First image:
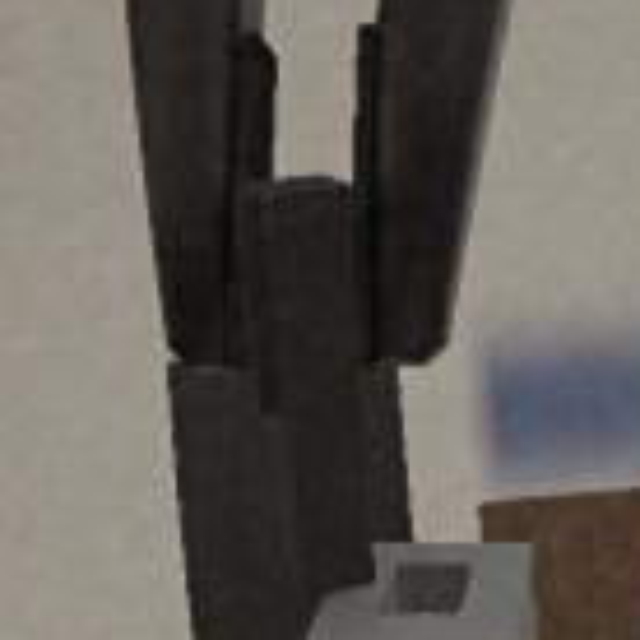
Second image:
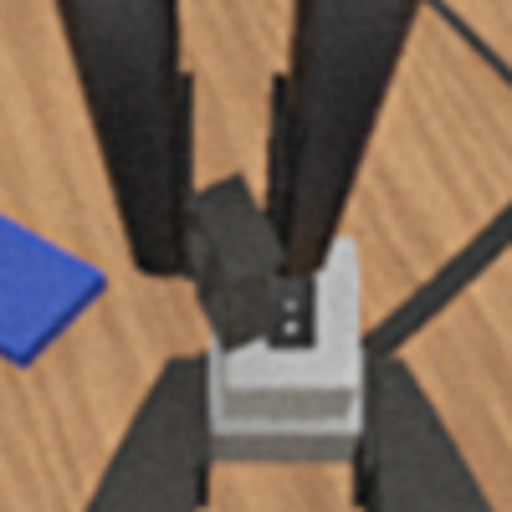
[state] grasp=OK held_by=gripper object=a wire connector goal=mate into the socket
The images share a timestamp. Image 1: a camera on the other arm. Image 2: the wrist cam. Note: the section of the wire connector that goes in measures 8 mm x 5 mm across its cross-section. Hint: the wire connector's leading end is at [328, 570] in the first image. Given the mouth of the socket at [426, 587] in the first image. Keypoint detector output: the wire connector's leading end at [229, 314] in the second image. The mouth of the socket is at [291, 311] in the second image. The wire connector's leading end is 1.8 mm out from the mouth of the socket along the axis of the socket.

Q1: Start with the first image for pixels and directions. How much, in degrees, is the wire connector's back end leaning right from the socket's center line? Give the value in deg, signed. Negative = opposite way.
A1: 0.1

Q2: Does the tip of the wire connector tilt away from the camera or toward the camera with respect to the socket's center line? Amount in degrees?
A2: away, 0.7°

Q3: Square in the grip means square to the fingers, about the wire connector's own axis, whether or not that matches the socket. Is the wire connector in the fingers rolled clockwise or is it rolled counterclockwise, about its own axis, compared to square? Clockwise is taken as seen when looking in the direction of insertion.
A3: counterclockwise

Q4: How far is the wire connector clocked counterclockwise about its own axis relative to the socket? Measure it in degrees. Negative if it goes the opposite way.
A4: 26.1

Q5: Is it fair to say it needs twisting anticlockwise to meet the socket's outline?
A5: No

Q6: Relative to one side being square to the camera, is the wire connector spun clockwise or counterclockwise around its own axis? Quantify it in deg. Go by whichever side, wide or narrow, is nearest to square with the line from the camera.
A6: counterclockwise, 12.1°
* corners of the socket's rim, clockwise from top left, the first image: [396, 563], [473, 563], [460, 614], [376, 614]
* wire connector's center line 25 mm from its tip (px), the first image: [300, 216]
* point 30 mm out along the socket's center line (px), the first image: [403, 160]
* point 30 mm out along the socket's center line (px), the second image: [309, 208]
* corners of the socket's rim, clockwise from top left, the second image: [264, 273], [317, 273], [318, 350], [264, 350]
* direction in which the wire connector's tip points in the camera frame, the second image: [0.00, 0.25, 0.97]
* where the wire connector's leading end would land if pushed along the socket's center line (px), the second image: [228, 320]
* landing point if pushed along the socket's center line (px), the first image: [331, 593]
